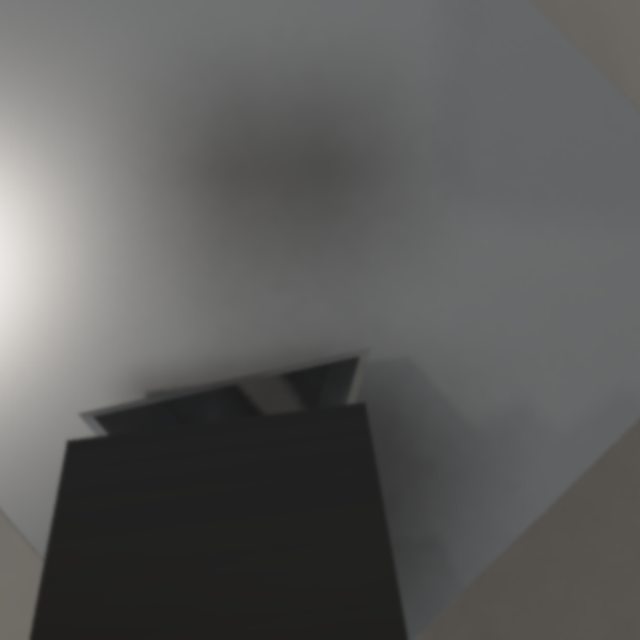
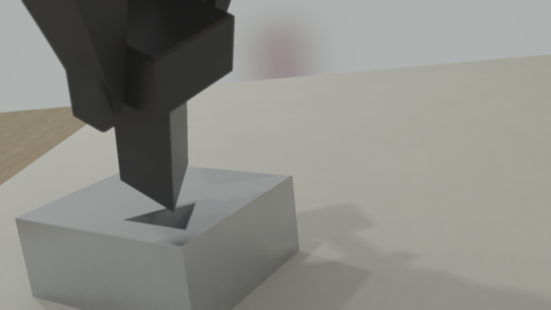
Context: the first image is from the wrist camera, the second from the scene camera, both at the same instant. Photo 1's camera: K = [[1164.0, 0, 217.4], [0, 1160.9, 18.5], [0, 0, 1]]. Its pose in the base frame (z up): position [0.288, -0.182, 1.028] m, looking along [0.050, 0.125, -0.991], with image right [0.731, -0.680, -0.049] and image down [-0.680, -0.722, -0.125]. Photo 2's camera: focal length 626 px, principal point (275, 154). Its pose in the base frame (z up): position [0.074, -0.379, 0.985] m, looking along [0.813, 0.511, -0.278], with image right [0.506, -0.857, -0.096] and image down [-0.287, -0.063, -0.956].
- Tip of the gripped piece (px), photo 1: (228, 491)
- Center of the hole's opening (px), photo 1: (243, 468)
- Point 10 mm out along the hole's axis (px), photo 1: (241, 493)
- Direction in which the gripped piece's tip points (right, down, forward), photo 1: [0.00, -0.33, 0.95]
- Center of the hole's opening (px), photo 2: (168, 215)
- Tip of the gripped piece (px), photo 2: (160, 184)
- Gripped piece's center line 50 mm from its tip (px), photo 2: (155, 87)
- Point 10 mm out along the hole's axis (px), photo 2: (165, 194)
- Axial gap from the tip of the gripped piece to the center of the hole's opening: 1.40 cm
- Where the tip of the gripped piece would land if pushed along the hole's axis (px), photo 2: (165, 215)
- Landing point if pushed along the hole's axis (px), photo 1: (233, 457)
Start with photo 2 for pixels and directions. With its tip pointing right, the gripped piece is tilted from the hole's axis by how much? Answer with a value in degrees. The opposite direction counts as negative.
-4.0
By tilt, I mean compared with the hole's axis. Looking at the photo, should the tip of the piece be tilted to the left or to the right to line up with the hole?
To the right.
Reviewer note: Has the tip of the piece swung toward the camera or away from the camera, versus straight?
The tip has swung 26.1° away from the camera.
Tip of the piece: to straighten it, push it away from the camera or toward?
Toward
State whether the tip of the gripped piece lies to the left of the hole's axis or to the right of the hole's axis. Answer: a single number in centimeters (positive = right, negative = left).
-0.13
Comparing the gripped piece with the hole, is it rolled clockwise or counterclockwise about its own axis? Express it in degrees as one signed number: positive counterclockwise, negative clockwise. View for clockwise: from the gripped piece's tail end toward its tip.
-4.7
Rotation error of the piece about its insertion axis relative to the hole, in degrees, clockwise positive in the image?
+4.7
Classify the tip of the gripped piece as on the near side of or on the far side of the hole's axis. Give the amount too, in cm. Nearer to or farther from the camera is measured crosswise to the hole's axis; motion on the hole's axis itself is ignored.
Far side, 0.12 cm
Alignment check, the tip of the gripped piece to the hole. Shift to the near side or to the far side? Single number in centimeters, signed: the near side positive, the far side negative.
0.12
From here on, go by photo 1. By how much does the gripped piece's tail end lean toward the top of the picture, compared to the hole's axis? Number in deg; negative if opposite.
-26.2
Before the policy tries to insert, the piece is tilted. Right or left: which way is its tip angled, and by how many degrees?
Left, 2.3 degrees
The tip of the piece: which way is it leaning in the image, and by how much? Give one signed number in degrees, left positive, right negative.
2.3°
